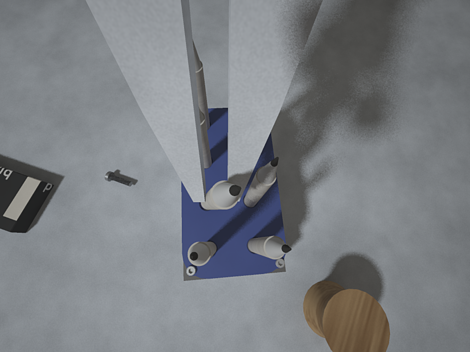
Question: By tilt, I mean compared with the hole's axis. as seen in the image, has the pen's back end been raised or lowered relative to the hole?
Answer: it's been lowered.

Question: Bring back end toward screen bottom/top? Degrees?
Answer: Toward screen top, 7.8°

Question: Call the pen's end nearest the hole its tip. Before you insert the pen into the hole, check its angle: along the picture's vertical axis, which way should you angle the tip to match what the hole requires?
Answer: Down

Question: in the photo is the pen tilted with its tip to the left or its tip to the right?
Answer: left
